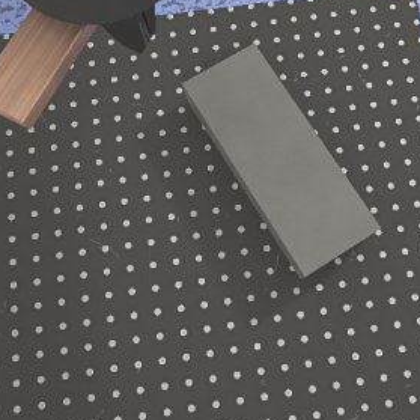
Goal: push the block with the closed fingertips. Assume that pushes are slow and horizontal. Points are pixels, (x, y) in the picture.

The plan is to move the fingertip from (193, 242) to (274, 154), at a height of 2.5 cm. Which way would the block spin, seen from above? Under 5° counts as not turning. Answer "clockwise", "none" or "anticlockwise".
none
